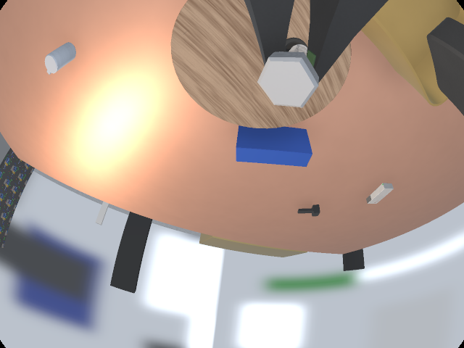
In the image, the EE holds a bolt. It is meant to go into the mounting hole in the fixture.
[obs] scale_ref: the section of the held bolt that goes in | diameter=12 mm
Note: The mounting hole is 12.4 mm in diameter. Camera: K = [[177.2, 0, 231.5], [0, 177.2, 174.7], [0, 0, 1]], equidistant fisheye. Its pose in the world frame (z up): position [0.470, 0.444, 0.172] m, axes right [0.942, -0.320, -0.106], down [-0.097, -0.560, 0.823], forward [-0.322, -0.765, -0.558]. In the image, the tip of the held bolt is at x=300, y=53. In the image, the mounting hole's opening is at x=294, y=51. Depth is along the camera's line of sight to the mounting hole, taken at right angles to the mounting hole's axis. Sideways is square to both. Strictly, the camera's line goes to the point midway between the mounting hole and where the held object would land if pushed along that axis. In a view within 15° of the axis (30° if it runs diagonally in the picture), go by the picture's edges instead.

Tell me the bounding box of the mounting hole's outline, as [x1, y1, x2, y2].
[286, 43, 303, 59]
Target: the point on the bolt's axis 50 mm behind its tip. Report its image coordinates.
x=287, y=81
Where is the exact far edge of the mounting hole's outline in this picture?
x=299, y=57
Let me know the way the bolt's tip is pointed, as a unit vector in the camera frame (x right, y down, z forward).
[0.40, -0.75, 0.53]
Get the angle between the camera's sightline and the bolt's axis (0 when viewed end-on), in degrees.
13 degrees
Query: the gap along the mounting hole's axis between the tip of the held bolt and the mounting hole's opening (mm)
22.9 mm
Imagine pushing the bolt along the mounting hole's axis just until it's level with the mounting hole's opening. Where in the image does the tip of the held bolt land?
x=293, y=44
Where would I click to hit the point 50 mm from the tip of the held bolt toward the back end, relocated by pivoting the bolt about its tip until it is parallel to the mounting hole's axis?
x=328, y=94
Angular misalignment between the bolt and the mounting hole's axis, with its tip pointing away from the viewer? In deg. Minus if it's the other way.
13
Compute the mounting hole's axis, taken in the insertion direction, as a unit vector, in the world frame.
[0.00, 0.00, -1.00]
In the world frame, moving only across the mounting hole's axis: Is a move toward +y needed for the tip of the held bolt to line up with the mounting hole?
no
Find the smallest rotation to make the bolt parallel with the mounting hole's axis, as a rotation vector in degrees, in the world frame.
[6, 16, 0]
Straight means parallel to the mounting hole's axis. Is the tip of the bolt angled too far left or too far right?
Too far right
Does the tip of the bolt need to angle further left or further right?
Further left
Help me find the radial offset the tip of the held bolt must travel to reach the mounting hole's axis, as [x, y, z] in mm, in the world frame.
[0.2, -5.3, 0.0]
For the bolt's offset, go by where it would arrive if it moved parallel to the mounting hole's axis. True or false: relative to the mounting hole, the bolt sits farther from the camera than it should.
False
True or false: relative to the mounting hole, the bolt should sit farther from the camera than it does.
True
